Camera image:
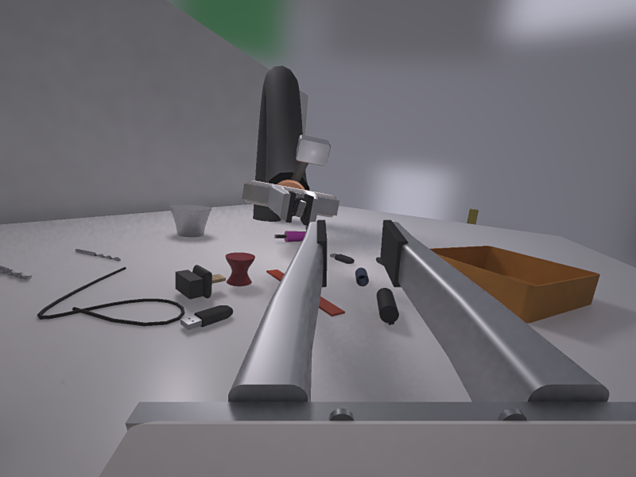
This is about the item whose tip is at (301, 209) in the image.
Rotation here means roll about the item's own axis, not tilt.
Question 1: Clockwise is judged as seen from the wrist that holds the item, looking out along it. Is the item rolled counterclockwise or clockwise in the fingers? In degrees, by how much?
counterclockwise, 10.0°
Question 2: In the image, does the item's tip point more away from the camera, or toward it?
toward
